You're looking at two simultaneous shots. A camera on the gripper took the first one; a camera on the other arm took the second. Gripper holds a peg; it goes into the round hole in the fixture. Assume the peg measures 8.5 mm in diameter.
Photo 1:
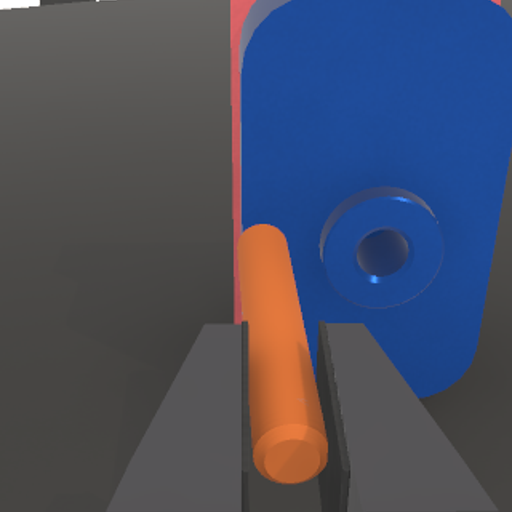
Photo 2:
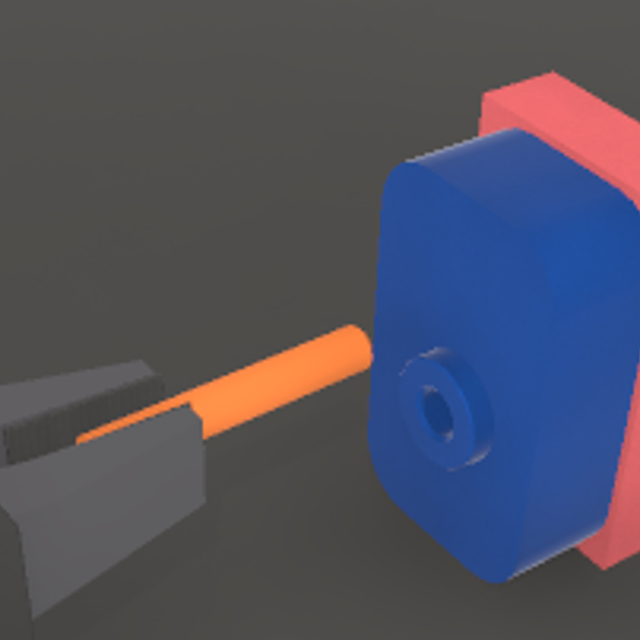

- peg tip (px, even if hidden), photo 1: (261, 244)
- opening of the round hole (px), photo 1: (383, 255)
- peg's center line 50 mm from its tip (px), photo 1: (286, 417)
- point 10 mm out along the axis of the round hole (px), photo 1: (393, 281)
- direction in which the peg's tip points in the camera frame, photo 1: [-0.03, -0.54, 0.84]
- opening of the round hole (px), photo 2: (434, 414)
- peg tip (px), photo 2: (362, 345)
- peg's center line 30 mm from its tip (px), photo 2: (226, 402)
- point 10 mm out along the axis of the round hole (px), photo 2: (389, 434)
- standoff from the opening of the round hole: 0.2 mm
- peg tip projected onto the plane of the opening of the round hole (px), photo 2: (363, 344)
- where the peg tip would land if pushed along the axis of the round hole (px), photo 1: (261, 244)
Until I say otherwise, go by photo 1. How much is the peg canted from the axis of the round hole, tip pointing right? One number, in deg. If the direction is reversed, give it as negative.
-1
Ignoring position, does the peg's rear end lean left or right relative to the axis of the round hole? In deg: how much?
right, 1°
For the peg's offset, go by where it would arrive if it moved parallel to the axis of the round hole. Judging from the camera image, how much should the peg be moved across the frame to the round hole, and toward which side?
19.7 mm toward the right
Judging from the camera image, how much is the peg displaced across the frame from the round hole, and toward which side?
19.7 mm toward the left
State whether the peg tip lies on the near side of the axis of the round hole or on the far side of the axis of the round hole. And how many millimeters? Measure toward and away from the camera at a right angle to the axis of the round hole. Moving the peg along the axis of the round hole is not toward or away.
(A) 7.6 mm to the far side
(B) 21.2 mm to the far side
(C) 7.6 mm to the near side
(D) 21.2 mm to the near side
C
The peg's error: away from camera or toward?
Toward the camera.
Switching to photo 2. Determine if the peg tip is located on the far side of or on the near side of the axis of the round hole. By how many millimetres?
far side, 13.4 mm
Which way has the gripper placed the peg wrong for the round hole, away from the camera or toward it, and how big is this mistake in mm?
Away from the camera, 13.4 mm.
